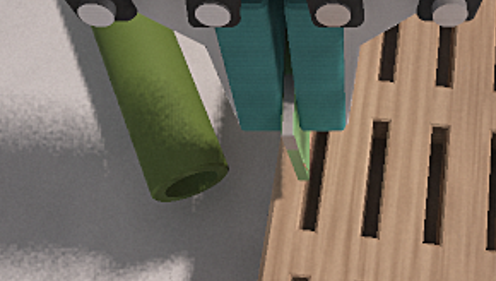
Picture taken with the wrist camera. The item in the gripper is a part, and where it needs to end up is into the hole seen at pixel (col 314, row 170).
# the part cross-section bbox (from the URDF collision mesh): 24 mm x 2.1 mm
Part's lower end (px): (305, 122)
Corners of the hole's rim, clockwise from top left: (314, 113), (330, 115), (314, 230), (298, 229)
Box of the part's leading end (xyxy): [298, 68, 311, 180]
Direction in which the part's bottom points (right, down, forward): [0.01, 0.34, 0.94]
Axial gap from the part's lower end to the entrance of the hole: 9.2 mm
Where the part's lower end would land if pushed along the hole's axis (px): (309, 136)
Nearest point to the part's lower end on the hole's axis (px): (310, 158)
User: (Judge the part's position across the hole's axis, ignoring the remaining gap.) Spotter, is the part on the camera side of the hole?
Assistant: No
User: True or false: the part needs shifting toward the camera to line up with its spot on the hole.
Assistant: True
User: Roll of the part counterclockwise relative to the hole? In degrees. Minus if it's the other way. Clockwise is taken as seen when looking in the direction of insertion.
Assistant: 6.5
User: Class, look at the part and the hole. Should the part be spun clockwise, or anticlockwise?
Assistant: clockwise
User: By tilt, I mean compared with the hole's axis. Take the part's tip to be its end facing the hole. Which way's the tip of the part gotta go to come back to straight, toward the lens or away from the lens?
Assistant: Toward
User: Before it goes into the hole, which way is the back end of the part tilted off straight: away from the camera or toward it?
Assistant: The back end is tilted 1.9° toward the camera.
